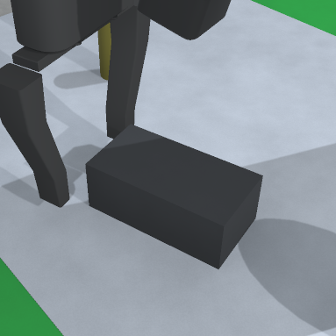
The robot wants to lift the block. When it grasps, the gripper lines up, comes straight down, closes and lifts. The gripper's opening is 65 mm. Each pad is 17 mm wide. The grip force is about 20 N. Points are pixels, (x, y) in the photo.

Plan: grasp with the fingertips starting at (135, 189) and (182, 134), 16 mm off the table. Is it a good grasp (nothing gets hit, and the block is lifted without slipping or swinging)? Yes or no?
No
